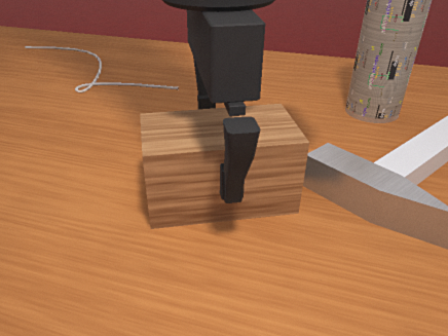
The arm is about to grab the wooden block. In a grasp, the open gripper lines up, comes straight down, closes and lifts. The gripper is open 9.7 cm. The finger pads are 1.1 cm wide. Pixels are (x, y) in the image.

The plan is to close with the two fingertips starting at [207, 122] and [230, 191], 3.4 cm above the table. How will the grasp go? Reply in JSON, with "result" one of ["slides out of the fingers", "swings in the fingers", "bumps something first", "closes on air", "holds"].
{"result": "holds"}
